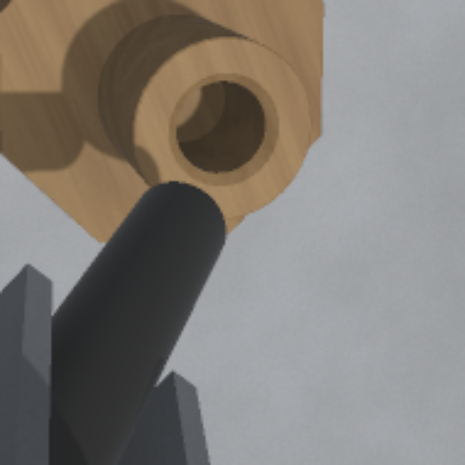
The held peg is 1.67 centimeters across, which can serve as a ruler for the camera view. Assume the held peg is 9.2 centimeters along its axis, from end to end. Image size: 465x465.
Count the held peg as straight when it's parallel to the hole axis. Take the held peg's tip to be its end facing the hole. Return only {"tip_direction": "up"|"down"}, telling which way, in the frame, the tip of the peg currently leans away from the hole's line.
{"tip_direction": "up"}
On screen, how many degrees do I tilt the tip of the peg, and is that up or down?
4°, down
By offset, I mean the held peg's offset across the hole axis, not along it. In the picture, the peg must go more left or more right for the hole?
More right
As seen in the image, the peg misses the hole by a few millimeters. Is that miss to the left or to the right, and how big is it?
To the left, 13.3 mm
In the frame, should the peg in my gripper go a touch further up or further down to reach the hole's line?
up
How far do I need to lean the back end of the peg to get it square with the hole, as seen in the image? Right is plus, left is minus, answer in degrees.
30°
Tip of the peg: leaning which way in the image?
Right
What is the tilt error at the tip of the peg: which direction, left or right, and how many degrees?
Right, 30°
